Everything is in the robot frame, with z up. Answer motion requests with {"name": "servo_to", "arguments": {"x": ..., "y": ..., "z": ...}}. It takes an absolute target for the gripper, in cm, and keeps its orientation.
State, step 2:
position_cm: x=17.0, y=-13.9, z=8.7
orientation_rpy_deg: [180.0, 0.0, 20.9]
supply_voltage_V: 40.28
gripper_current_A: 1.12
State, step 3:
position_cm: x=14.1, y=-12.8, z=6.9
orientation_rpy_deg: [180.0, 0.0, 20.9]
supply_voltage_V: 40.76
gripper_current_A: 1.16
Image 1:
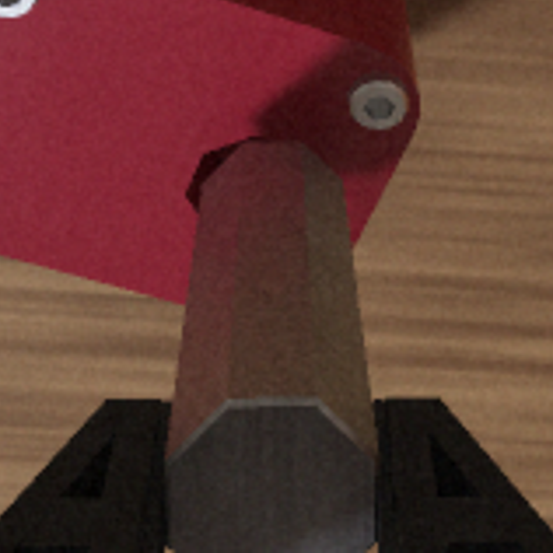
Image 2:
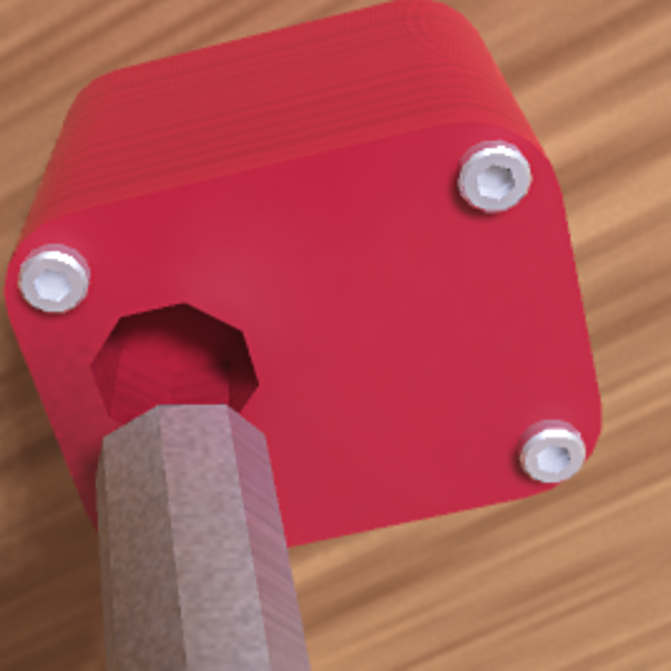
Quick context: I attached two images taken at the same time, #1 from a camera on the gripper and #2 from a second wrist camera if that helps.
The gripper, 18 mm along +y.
{"name": "servo_to", "arguments": {"x": 14.1, "y": -11.0, "z": 6.9}}

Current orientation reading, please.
[180.0, 0.0, 20.9]

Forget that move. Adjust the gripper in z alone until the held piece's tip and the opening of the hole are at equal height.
{"name": "servo_to", "arguments": {"x": 14.1, "y": -12.8, "z": 6.3}}
